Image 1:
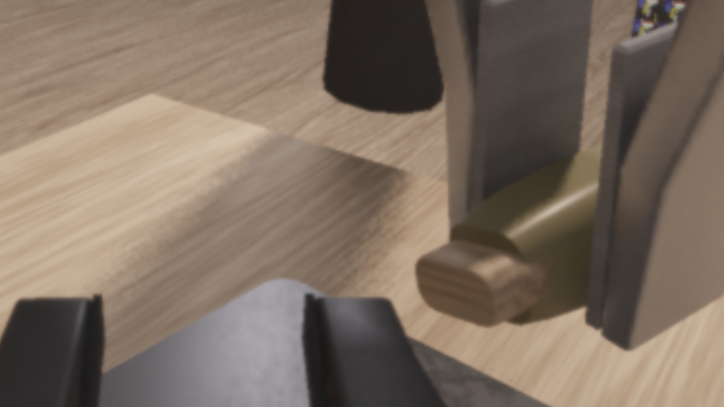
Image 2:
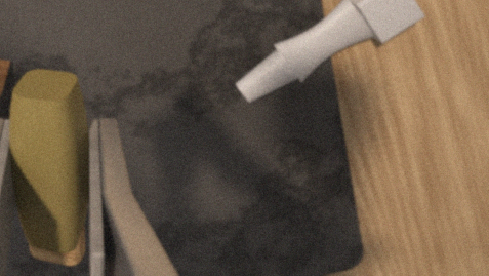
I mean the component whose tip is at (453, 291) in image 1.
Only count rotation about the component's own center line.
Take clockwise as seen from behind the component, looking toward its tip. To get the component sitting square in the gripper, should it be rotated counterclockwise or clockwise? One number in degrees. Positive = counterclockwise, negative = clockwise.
17

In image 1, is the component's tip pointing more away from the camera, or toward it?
toward

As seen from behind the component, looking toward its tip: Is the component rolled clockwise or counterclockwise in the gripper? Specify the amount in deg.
clockwise, 17°

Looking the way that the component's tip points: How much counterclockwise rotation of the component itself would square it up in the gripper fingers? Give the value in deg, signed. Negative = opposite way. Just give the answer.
17

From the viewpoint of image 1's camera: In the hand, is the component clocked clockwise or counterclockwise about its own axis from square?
counterclockwise
